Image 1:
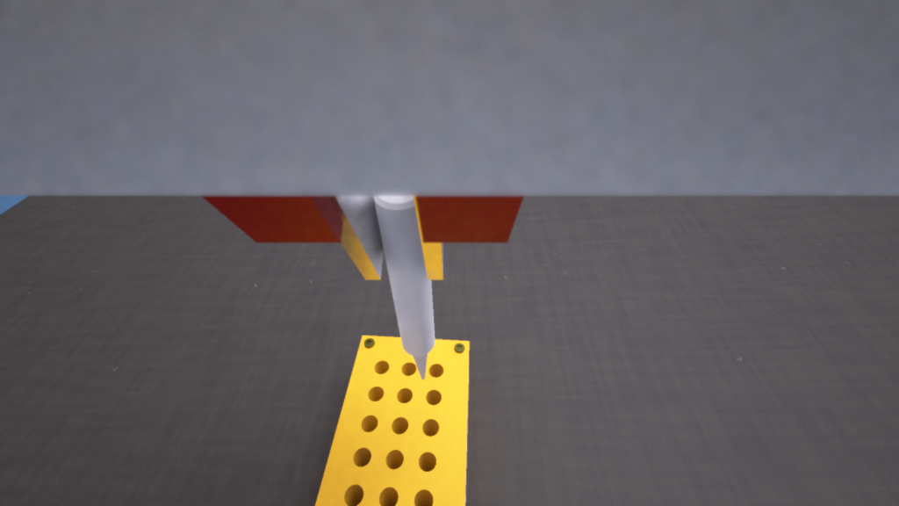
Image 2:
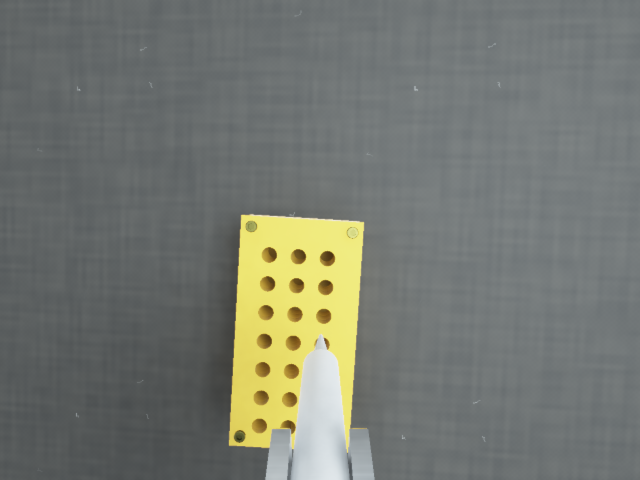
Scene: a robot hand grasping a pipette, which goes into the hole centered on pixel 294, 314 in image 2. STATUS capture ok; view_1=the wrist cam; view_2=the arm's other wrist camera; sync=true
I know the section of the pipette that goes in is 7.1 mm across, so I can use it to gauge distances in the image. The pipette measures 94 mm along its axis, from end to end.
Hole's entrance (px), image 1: [400, 425]
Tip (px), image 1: [423, 378]
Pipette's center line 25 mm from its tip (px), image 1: [419, 347]
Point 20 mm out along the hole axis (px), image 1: [395, 407]
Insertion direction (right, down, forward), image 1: [0.00, 0.73, 0.69]
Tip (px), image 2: [320, 335]
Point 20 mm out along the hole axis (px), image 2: [292, 324]
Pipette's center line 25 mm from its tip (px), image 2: [320, 360]
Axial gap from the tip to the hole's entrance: 44.0 mm
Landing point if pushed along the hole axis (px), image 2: [320, 311]
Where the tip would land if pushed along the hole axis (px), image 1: [427, 422]

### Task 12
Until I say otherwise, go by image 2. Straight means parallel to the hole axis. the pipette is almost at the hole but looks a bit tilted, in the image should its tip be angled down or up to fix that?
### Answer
its tip should be angled down.

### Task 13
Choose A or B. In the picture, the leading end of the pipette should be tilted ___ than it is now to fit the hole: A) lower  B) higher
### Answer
A

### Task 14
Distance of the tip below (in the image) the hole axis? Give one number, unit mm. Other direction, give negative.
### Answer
-1.5
